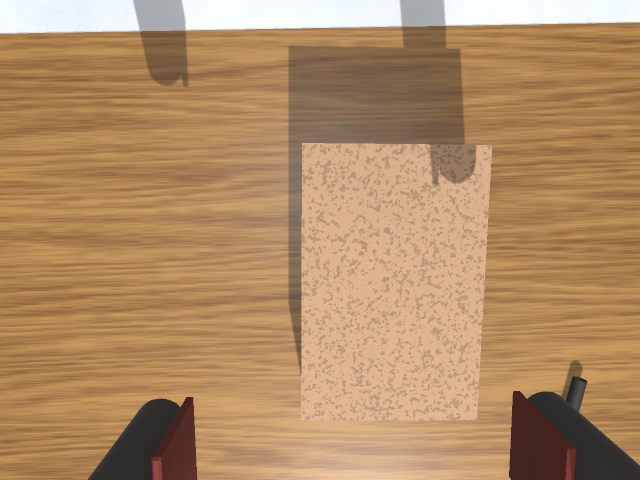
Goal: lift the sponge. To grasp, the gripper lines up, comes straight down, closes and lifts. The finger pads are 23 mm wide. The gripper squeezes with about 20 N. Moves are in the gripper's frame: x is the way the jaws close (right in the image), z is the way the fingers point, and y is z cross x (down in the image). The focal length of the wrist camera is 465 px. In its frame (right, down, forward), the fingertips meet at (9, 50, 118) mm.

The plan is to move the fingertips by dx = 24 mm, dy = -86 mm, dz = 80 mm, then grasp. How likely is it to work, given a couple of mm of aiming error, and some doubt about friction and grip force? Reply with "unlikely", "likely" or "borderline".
borderline

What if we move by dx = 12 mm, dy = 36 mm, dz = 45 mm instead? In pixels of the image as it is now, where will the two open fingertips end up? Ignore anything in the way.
(265, 463) and (486, 459)

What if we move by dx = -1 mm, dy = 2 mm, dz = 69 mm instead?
(236, 348) and (436, 344)

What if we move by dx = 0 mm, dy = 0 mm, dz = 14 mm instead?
(207, 412) and (489, 407)

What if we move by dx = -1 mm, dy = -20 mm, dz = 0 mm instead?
(186, 363) and (507, 358)
